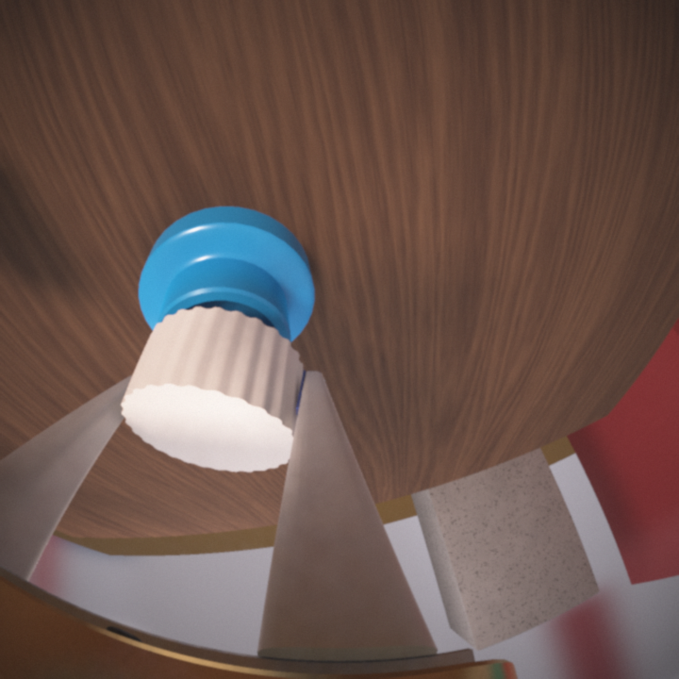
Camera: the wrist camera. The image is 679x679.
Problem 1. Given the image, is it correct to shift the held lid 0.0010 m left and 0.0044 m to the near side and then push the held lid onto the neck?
Not yet. Swing the held lid's rear end 10° right and 4° to the near side, pivoting on its leading end. Then make that move, and guide it straight on.

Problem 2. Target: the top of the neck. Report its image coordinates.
(222, 344)

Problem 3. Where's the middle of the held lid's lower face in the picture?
(224, 366)

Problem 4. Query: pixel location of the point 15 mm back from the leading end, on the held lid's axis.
(215, 400)

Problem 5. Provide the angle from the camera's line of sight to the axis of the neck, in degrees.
46

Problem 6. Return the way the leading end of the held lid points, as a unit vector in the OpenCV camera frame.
[0.00, -0.74, 0.68]

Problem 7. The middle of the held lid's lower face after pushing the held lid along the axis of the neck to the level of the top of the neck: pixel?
(224, 352)

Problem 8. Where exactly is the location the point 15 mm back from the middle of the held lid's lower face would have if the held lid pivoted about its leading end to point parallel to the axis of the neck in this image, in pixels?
(223, 399)
